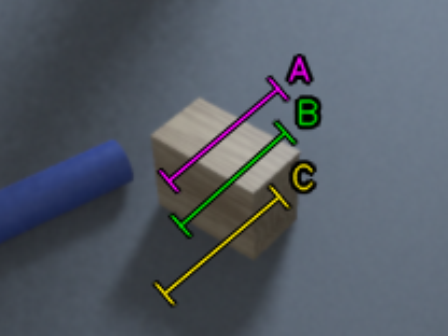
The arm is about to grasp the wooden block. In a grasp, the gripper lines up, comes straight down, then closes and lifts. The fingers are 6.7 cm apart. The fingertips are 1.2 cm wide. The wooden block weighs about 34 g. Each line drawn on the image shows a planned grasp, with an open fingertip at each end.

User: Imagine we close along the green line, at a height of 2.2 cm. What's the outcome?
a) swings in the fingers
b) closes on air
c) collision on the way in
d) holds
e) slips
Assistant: d
